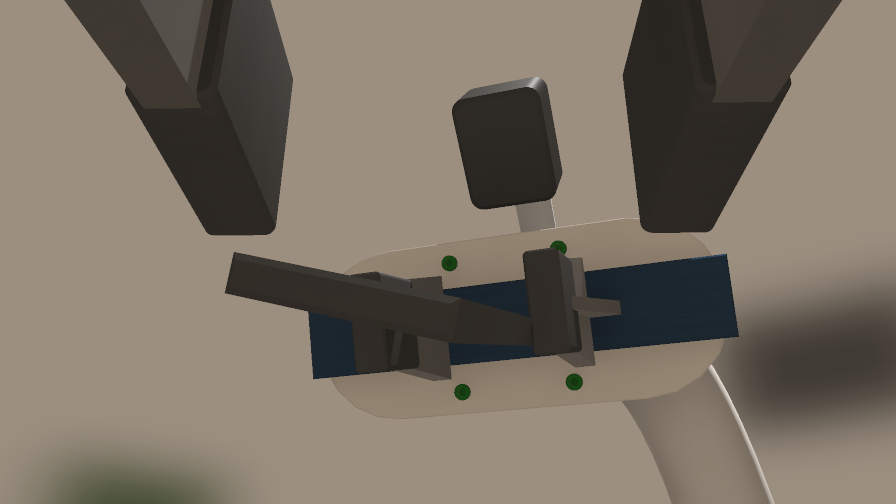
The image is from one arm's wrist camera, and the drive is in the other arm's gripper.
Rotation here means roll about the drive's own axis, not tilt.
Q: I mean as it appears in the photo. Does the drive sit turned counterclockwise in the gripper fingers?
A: no

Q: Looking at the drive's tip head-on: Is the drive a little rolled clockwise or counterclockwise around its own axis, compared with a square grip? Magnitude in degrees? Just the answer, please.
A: clockwise, 18 deg
